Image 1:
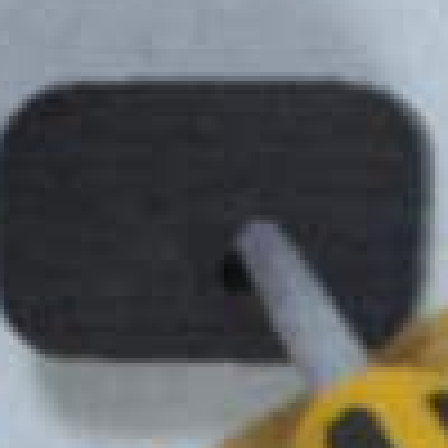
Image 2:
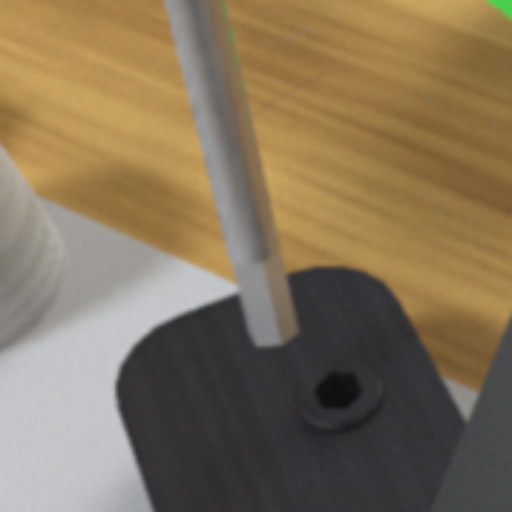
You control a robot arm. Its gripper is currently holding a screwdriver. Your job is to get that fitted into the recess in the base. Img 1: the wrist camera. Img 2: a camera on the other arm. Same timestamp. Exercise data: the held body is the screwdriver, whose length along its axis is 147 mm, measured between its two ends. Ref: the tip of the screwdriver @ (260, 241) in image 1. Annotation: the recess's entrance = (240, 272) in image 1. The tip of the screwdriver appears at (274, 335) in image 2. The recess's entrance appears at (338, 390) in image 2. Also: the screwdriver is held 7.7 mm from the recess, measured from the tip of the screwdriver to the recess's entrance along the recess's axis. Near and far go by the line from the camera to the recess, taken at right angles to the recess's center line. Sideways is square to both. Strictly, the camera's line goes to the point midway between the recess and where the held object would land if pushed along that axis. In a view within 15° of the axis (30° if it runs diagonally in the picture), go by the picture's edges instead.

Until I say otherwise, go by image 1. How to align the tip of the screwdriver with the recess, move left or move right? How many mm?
left, 3.9 mm
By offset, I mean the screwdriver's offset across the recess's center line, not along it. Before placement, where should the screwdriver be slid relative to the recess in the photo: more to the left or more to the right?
It should be slid more to the left.
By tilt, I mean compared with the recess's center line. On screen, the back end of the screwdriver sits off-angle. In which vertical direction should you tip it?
Up
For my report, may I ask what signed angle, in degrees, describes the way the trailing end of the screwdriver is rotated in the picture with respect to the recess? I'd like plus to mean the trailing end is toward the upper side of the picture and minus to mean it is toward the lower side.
-7°
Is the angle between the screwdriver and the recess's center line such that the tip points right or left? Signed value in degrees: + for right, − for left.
-16
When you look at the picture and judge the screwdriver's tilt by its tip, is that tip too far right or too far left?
The tip is too far left.
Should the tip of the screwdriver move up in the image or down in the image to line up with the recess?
down
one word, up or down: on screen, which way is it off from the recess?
up
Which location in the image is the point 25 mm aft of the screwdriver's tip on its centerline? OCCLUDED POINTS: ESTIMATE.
(289, 290)
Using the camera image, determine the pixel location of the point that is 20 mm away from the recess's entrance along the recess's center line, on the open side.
(200, 290)
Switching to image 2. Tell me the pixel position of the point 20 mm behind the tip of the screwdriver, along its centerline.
(232, 158)
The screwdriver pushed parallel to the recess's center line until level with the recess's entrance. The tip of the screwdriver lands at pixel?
(290, 381)
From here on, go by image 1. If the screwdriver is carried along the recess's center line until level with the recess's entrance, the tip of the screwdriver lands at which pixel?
(273, 236)
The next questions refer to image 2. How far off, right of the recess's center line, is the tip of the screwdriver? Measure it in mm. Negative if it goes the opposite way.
-4.5
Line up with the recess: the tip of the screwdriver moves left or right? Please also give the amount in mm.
right, 4.5 mm
